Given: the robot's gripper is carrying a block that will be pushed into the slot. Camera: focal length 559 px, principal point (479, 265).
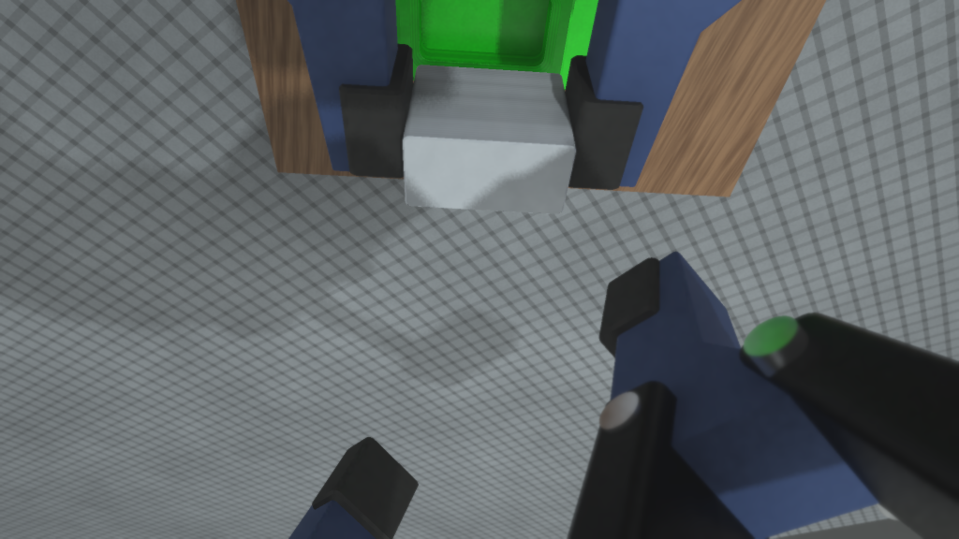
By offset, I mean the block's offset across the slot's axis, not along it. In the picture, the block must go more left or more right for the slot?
More left
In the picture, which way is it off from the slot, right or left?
right
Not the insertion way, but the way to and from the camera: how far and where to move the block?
0.7 mm closer to the camera
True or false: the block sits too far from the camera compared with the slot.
True
